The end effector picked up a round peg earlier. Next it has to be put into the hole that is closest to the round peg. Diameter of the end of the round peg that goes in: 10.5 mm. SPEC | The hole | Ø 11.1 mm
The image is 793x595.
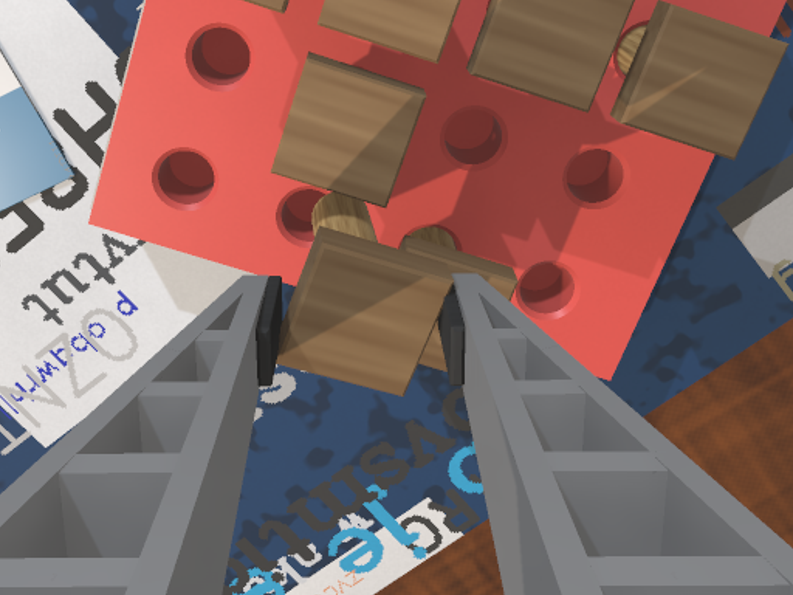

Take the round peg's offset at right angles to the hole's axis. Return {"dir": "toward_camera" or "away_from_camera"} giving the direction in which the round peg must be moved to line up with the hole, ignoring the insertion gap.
{"dir": "away_from_camera"}
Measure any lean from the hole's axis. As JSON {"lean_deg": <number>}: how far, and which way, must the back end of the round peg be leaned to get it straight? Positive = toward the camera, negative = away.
{"lean_deg": 2}
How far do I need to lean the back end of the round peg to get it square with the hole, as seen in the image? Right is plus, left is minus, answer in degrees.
-6°
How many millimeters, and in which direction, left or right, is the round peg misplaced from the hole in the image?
5.9 mm, right
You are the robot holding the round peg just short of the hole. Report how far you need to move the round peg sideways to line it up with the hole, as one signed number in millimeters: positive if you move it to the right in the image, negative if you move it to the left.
-5.9 mm
